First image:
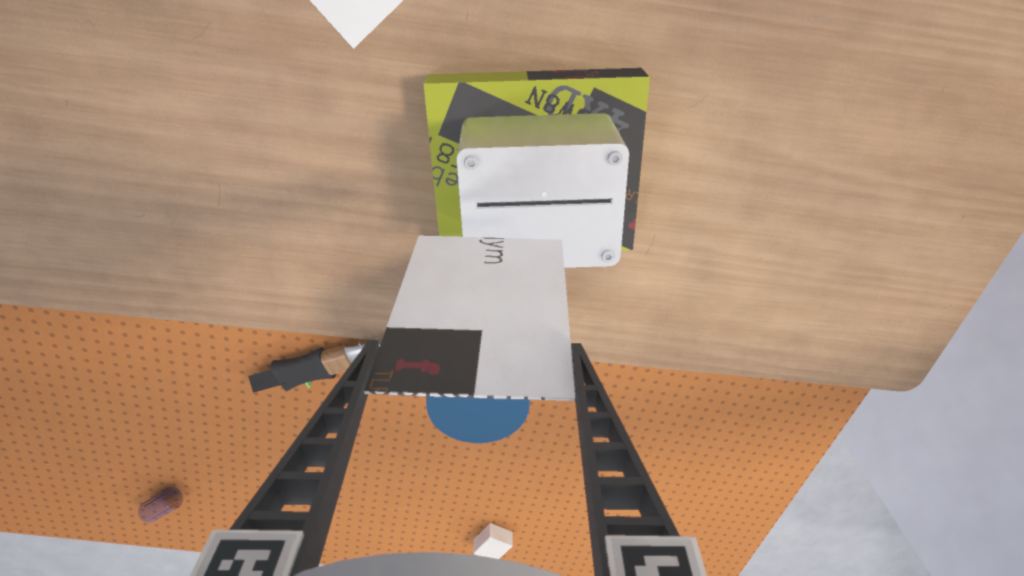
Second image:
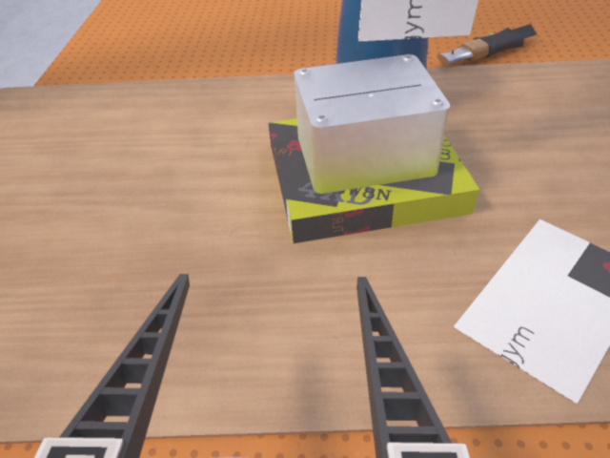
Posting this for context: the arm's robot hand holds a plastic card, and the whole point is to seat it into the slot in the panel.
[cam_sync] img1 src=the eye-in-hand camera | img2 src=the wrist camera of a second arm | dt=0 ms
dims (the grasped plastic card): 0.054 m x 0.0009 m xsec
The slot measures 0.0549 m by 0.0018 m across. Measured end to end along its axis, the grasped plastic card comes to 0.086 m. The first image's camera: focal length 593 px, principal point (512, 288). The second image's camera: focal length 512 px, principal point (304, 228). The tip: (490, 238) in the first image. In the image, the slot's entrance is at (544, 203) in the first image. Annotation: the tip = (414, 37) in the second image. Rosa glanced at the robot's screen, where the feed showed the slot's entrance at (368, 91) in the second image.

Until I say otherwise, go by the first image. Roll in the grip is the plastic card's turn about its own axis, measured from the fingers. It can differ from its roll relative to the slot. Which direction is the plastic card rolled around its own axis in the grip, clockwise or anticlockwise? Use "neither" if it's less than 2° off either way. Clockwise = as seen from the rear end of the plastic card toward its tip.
neither
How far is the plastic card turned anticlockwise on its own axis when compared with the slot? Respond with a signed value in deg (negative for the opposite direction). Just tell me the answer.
-2
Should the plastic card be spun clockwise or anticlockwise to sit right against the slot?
anticlockwise
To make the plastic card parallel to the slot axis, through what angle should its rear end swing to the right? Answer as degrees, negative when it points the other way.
3
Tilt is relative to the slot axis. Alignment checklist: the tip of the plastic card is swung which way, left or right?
right
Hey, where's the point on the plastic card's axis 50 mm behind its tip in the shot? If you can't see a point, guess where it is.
(480, 315)
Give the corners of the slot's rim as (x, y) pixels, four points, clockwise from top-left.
(478, 203), (609, 199), (609, 203), (478, 207)
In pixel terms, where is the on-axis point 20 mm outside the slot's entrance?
(547, 225)
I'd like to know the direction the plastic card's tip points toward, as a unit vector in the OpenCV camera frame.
[0.03, -0.54, 0.84]
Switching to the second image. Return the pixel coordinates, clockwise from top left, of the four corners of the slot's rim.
(315, 97), (420, 83), (421, 85), (315, 99)
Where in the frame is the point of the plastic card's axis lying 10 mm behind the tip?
(418, 16)
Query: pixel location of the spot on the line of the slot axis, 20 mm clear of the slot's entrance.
(370, 53)
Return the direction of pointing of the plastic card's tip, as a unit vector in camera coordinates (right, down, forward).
[-0.01, 0.70, 0.71]
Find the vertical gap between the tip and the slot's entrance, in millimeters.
23.4 mm
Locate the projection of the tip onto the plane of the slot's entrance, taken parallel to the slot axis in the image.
(409, 82)
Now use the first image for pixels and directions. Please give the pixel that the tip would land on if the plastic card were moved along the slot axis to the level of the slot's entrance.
(490, 211)
